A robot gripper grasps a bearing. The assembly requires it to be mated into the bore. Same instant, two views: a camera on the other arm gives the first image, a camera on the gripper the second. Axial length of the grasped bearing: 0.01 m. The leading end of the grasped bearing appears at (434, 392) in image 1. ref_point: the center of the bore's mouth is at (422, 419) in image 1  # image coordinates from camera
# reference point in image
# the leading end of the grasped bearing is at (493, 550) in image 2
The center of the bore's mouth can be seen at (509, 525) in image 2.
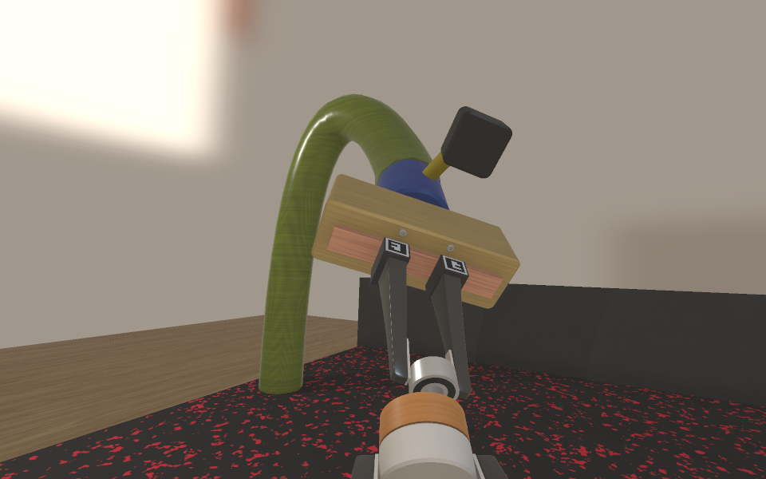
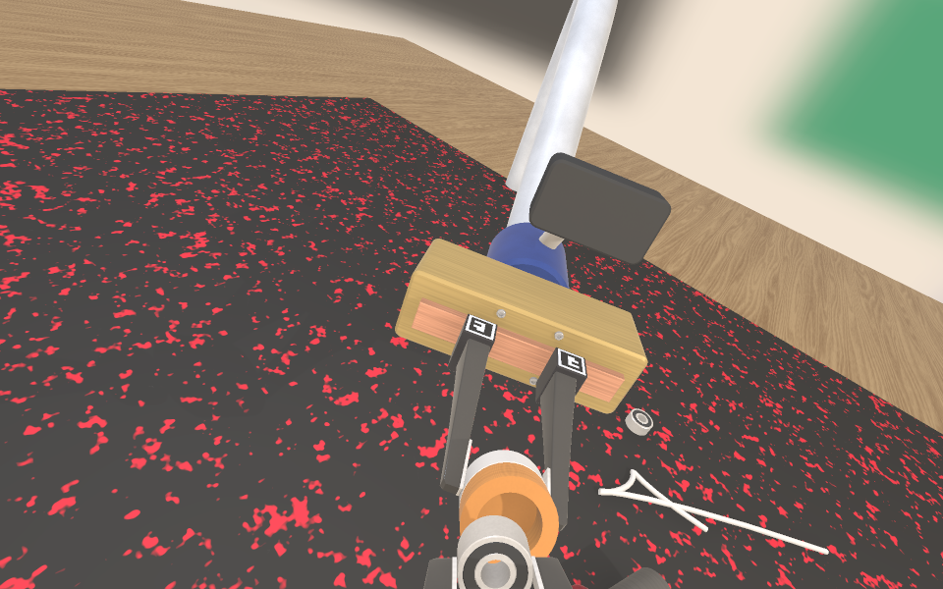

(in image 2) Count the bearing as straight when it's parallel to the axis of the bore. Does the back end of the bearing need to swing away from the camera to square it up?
No

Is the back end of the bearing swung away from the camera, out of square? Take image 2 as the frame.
Yes
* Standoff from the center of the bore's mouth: 13 mm
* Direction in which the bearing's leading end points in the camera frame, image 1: [0.00, 0.46, -0.89]
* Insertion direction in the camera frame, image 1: [0.00, 0.49, -0.87]
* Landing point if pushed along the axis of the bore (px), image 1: (437, 422)
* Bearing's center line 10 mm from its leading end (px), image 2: (495, 573)
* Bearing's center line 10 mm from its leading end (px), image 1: (431, 373)
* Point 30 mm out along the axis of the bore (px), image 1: (417, 358)
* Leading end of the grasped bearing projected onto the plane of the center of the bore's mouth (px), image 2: (489, 525)

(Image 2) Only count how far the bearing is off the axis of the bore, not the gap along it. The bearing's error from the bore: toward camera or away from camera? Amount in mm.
Toward camera, 1 mm.

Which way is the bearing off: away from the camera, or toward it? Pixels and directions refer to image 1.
away

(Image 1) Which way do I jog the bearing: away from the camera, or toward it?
toward
